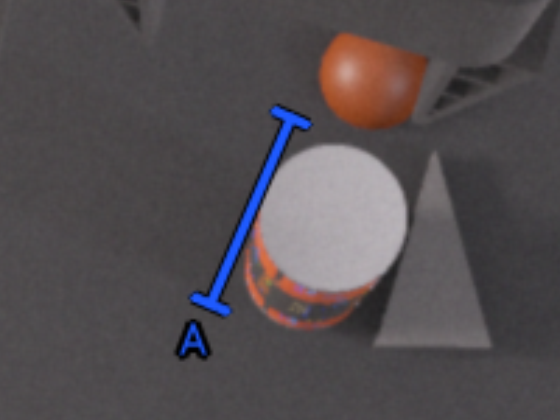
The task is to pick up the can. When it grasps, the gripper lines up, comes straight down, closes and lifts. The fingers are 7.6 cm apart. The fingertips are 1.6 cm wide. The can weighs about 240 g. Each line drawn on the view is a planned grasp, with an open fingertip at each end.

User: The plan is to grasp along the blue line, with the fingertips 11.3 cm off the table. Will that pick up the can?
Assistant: No.
